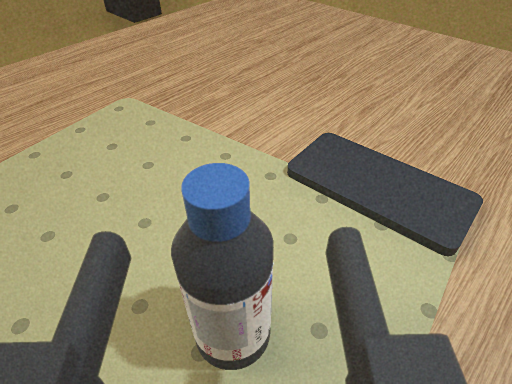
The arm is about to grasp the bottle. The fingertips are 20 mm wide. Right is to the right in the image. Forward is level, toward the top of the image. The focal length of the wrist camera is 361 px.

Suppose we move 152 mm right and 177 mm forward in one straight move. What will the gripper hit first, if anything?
The bottle

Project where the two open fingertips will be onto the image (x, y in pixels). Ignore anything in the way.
(402, 48) and (503, 46)

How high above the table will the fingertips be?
127 mm

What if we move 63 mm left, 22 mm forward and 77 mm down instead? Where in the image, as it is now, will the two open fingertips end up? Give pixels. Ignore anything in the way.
(62, 300) and (192, 297)

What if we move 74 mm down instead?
(165, 336) and (308, 333)

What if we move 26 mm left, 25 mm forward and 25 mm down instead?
(100, 237) and (257, 234)

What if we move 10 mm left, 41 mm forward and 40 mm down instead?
(149, 231) and (287, 228)

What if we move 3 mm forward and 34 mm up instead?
(102, 170) and (339, 166)

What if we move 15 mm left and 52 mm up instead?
(24, 128) and (295, 124)

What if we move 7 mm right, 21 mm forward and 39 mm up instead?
(134, 124) and (351, 120)
